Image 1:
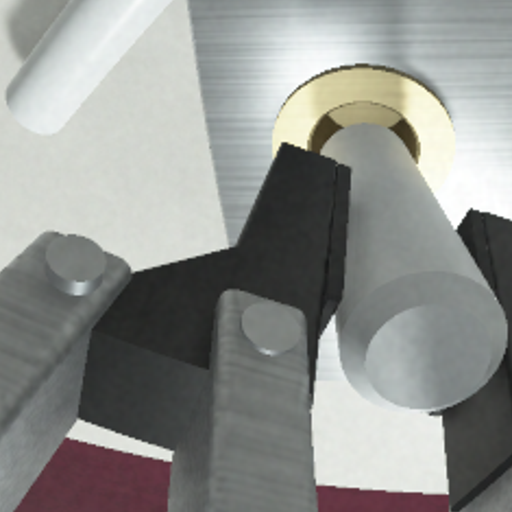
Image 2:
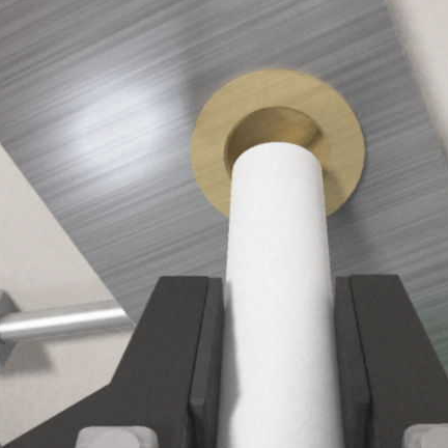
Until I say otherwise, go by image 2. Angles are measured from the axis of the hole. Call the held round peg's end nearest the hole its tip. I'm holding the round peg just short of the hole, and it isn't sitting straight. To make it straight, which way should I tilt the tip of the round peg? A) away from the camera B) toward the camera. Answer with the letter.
A
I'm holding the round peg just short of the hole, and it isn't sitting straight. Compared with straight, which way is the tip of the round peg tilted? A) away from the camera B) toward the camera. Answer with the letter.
B
